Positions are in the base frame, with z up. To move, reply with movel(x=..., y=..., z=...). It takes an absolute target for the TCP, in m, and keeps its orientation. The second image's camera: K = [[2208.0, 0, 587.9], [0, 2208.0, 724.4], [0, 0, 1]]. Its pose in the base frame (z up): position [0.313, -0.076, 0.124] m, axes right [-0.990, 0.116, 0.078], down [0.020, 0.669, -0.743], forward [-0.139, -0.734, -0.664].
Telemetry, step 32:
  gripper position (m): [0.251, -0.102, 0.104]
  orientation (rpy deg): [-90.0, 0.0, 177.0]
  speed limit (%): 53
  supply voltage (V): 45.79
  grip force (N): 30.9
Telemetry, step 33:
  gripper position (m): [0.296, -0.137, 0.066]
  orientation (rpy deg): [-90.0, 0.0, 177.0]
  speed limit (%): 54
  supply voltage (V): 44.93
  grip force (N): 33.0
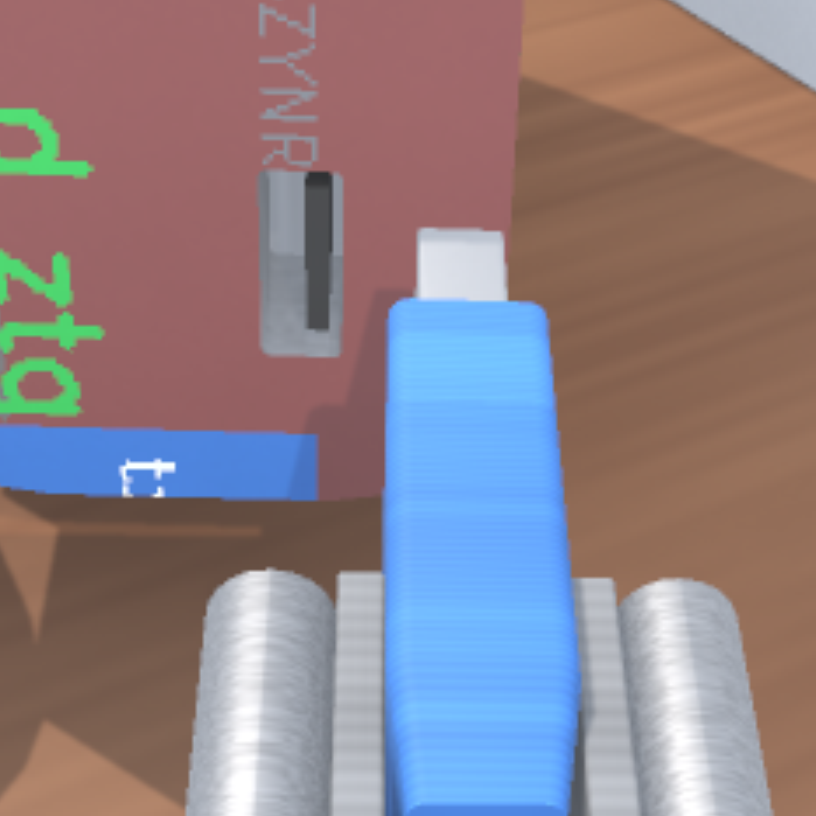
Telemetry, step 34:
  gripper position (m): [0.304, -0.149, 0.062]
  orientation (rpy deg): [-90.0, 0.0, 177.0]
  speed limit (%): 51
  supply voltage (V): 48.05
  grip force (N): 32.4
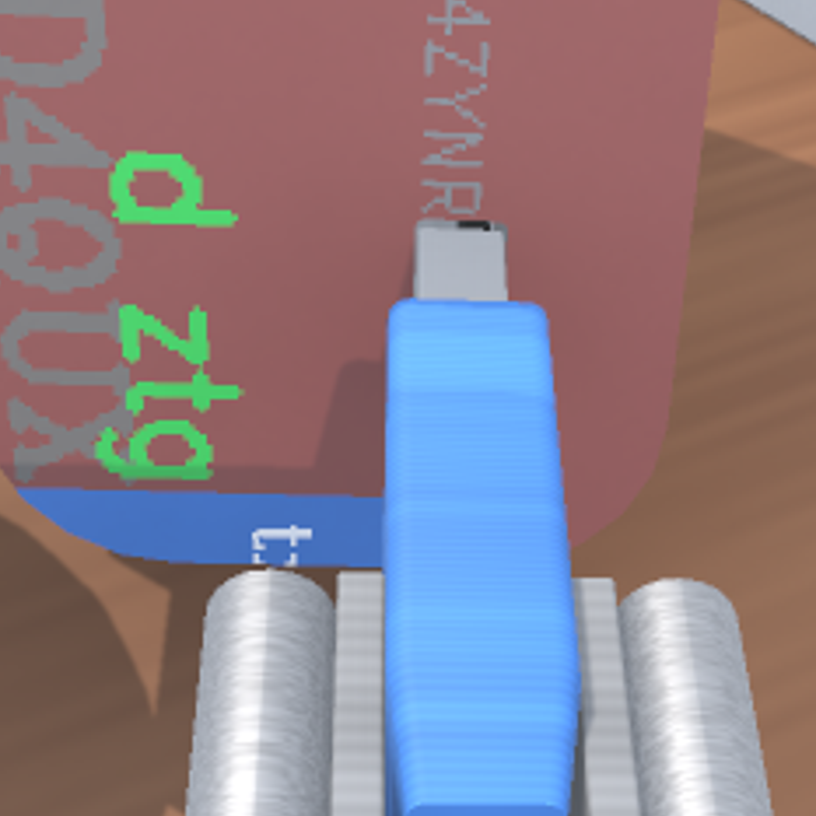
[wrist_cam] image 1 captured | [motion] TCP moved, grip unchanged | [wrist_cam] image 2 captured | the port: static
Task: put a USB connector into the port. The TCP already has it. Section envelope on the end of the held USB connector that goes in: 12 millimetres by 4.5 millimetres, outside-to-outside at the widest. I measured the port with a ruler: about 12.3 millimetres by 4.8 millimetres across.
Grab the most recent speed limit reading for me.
51%
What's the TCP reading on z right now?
0.062
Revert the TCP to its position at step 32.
movel(x=0.251, y=-0.102, z=0.104)
